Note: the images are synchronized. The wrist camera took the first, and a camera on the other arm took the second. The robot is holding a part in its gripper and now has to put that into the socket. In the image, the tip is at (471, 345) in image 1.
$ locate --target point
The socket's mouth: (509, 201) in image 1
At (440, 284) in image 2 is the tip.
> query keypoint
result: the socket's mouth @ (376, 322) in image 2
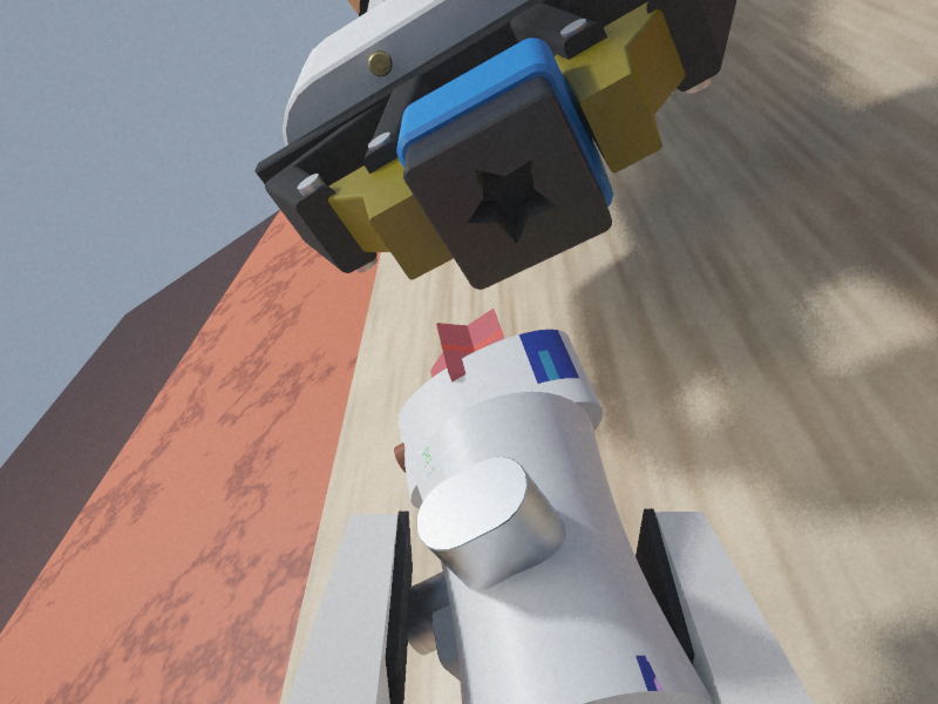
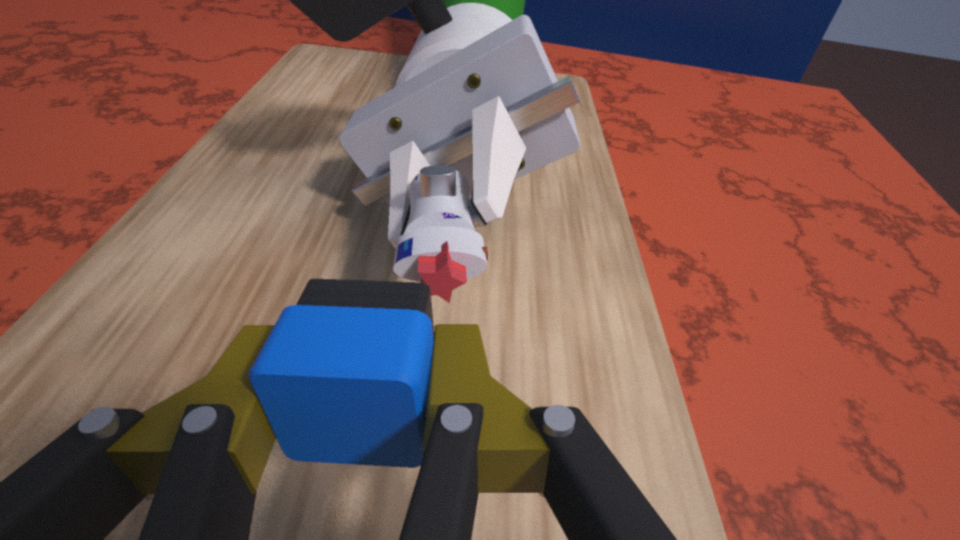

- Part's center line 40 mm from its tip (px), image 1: (547, 600)
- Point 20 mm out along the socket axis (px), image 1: (517, 270)
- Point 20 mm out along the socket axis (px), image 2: (395, 262)
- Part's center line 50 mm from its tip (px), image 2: (439, 198)
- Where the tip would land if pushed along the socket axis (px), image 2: (428, 347)
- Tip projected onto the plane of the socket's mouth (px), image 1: (470, 267)
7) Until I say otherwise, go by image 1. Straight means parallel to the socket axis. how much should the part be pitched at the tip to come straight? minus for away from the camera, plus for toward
-1.9°
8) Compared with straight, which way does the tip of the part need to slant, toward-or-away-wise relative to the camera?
Away from the camera
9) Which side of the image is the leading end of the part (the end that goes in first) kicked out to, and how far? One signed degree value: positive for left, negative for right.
9.4°
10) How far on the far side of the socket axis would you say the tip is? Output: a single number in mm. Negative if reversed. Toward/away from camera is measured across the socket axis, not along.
10.5
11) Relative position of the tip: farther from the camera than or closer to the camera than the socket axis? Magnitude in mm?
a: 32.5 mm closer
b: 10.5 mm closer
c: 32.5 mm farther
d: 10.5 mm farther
d
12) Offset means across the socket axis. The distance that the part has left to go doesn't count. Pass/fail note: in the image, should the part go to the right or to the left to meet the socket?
To the right
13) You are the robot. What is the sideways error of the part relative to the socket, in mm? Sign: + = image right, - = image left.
-6.4 mm
